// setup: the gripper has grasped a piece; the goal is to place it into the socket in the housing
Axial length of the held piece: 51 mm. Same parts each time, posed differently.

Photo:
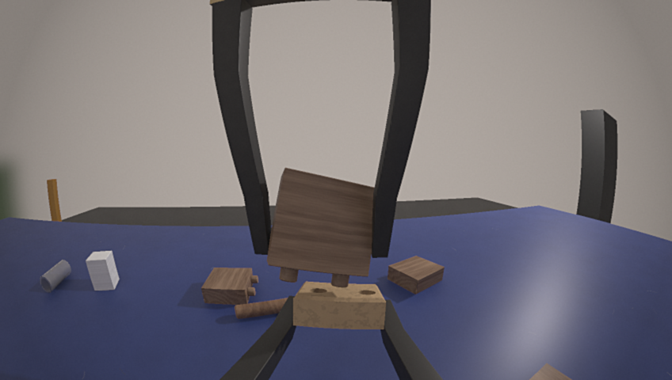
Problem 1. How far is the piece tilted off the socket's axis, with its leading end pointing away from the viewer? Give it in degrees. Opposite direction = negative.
-5
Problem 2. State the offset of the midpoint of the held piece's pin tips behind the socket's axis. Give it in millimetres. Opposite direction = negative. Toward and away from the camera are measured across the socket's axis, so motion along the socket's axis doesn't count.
-11.0
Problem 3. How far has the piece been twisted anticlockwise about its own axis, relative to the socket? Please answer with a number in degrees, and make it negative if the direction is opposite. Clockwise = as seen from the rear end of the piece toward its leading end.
19

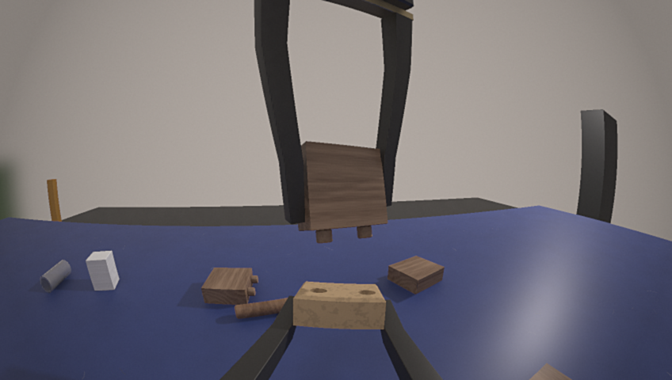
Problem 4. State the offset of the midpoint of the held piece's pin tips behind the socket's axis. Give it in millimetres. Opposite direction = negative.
6.1
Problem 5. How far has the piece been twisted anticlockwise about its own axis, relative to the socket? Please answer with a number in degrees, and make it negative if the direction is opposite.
31

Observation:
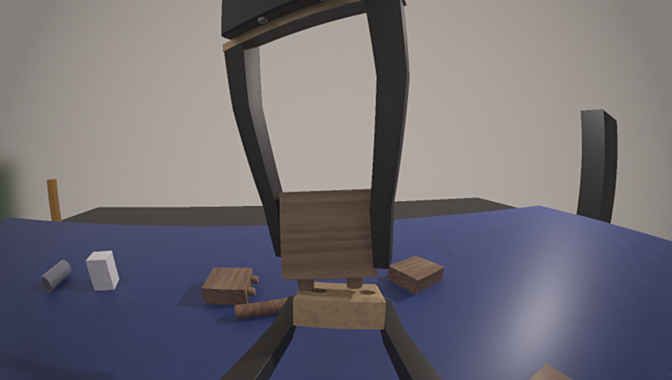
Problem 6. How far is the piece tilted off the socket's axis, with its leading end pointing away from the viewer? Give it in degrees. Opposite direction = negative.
-1
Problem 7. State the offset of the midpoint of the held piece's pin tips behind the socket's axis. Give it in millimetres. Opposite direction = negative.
0.1
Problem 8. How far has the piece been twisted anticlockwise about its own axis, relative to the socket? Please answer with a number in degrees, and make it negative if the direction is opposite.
3

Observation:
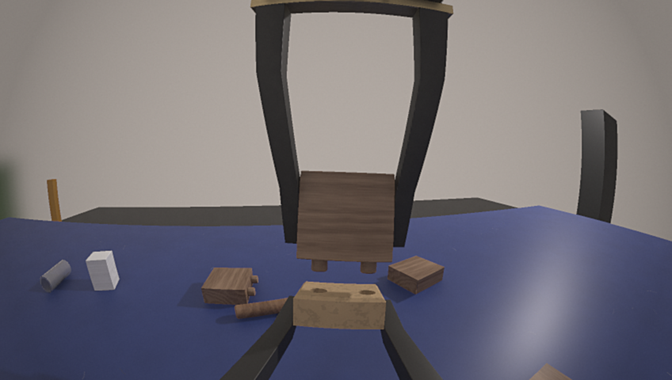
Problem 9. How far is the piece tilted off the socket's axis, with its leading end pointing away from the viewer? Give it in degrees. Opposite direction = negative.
0
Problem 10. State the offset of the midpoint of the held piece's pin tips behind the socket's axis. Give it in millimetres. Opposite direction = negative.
0.0
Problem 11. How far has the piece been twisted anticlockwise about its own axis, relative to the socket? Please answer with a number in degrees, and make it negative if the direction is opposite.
0

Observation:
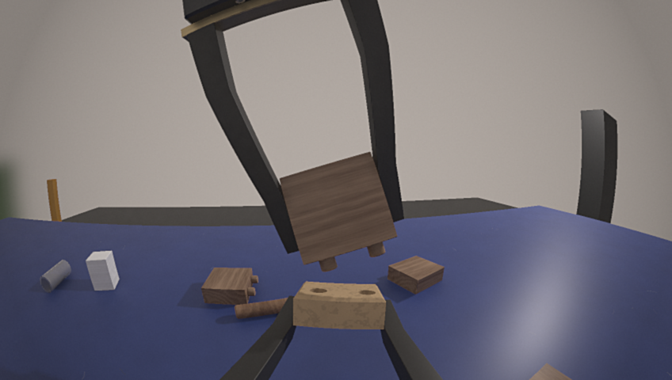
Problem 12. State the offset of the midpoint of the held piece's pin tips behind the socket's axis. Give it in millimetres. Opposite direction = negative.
-2.5
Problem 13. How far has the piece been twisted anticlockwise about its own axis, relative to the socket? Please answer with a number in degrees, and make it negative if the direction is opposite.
1

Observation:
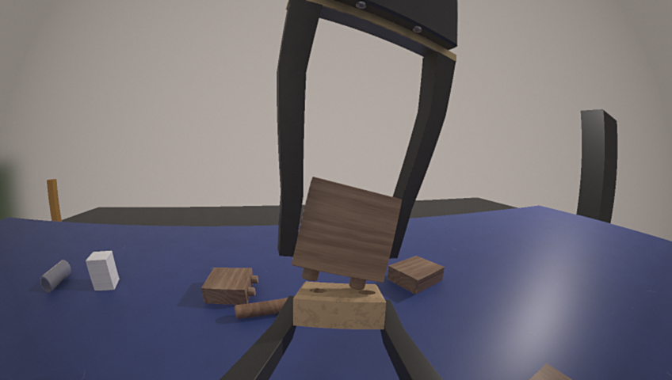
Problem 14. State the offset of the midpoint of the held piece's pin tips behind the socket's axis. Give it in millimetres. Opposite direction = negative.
0.1
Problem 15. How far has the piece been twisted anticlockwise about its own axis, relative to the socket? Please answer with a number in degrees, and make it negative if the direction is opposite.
10

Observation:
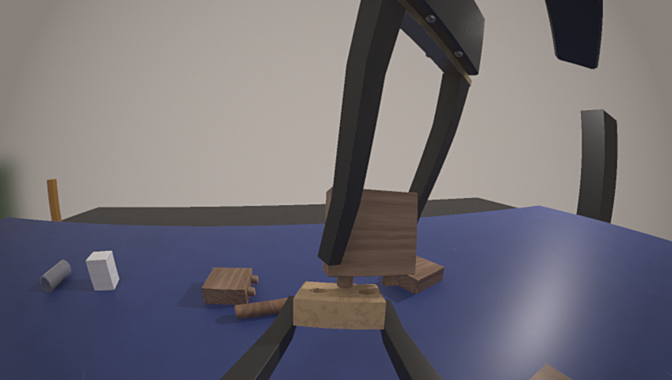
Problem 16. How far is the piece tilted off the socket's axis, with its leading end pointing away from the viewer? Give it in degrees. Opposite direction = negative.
-1
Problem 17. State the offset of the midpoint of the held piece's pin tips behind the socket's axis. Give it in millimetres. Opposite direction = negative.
3.6
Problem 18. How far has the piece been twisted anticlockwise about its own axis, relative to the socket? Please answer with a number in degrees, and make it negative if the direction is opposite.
13

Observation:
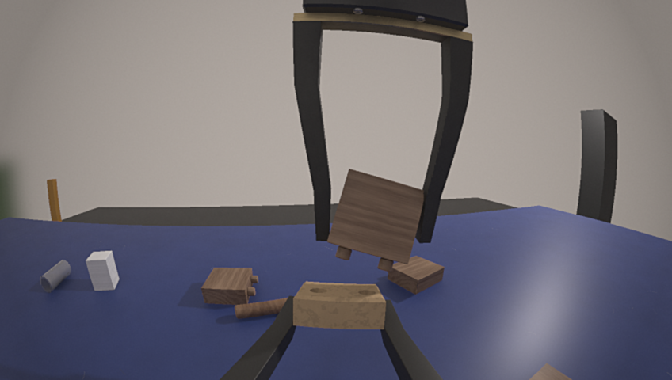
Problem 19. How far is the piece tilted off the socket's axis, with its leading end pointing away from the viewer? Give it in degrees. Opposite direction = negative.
-6
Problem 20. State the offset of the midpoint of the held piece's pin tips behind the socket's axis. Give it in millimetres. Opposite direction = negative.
15.7
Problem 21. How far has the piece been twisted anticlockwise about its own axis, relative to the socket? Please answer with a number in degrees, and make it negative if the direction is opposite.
0
